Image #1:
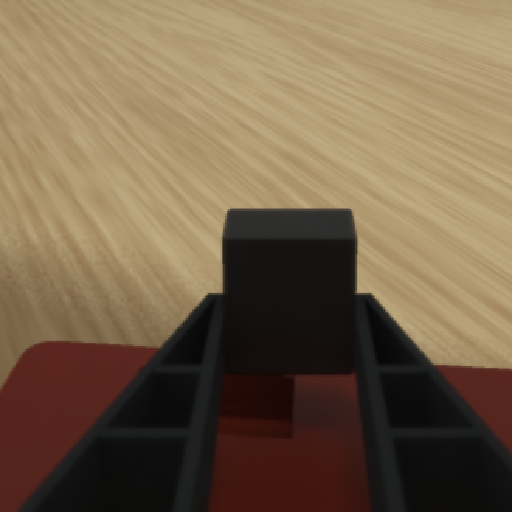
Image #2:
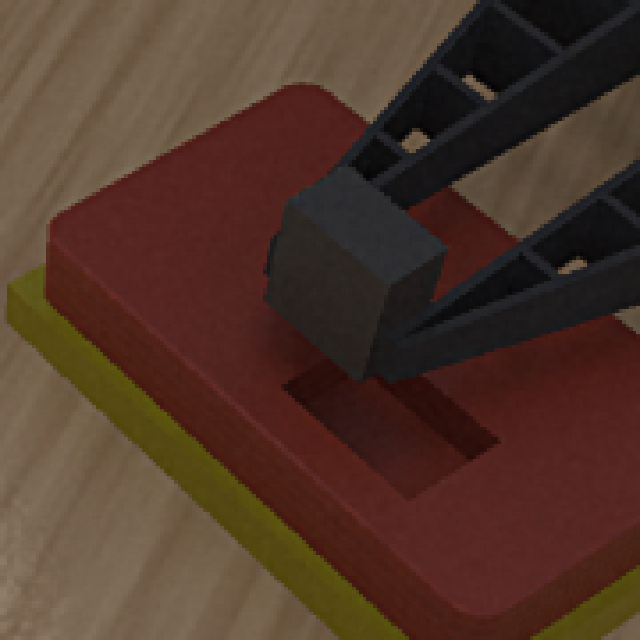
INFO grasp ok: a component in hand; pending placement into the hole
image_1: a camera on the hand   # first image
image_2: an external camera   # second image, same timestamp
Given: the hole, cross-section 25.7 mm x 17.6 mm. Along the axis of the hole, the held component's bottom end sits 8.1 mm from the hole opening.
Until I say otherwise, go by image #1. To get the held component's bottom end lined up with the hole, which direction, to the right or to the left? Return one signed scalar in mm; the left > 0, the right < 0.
+11.8
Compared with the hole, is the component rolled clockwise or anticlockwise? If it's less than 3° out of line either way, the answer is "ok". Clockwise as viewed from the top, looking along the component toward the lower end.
ok
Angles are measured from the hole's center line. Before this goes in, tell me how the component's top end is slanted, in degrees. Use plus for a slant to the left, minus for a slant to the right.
+3°
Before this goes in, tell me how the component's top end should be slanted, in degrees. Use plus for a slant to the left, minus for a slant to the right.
-3°
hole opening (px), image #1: x=211, y=400
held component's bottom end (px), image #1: x=289, y=359
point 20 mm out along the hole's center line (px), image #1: x=215, y=283
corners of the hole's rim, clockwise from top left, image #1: x=139, y=366, x=295, y=376, x=292, y=439, x=118, y=428
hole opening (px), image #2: x=389, y=413
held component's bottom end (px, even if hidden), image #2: x=338, y=326
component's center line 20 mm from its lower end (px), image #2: x=364, y=233
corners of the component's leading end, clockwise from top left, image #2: x=269, y=303, x=318, y=272, x=408, y=349, x=359, y=381
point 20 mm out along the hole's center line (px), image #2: x=411, y=320
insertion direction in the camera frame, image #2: [0.06, 0.64, 0.76]
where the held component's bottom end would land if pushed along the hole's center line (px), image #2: x=330, y=363
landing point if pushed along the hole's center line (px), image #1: x=286, y=405
